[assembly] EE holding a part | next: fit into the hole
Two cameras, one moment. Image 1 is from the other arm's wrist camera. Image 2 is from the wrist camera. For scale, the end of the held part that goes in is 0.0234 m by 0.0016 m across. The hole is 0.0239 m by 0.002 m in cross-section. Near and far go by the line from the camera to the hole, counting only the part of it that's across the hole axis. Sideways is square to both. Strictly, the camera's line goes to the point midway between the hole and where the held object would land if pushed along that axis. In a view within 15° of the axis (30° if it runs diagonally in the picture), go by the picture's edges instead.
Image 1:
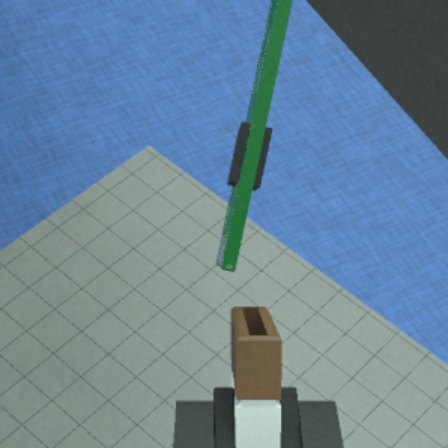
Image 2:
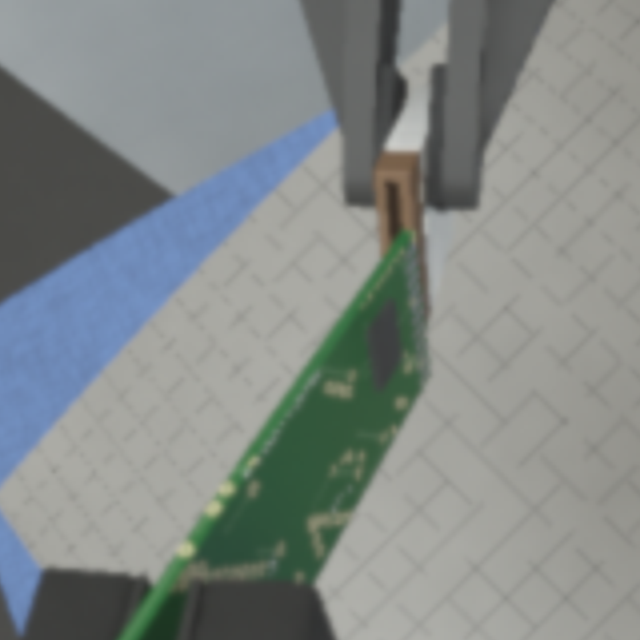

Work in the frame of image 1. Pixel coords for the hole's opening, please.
x=253, y=320
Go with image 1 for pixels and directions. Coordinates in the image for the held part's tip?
x=224, y=267
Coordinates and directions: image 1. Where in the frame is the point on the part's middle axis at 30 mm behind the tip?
x=276, y=21
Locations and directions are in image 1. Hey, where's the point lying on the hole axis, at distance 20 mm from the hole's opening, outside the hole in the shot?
x=255, y=152
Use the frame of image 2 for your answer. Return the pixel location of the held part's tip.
x=418, y=304
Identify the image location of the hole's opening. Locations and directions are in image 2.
x=398, y=260
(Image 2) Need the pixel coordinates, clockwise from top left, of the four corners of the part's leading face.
x=403, y=228, x=415, y=229, x=431, y=373, x=421, y=371
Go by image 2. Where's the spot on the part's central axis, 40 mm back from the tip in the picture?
x=281, y=524
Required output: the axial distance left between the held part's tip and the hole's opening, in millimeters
6.1 mm
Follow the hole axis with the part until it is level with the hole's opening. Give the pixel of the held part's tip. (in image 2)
x=425, y=280
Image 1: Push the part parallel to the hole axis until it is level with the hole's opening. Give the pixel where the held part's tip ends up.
x=224, y=316
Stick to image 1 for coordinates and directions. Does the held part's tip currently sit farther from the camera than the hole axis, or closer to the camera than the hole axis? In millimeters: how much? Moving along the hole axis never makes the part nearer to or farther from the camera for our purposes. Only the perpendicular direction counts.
farther, 2.8 mm
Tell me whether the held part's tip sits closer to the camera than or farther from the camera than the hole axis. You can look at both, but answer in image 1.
farther
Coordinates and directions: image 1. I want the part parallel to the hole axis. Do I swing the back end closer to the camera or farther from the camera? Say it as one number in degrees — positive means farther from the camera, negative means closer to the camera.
-4.1
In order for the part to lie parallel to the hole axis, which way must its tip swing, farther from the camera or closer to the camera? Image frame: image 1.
farther
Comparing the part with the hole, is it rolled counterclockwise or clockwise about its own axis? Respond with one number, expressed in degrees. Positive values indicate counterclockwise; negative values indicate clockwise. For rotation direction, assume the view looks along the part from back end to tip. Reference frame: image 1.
0.7
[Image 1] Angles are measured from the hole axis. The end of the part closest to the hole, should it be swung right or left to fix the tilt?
It should be swung right.
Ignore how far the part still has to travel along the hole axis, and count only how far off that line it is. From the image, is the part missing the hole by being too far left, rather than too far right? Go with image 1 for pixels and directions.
Yes
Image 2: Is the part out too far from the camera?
Yes
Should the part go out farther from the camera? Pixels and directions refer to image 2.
No
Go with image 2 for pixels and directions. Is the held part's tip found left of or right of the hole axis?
right
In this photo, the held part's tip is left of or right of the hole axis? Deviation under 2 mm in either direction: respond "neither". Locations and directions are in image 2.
right
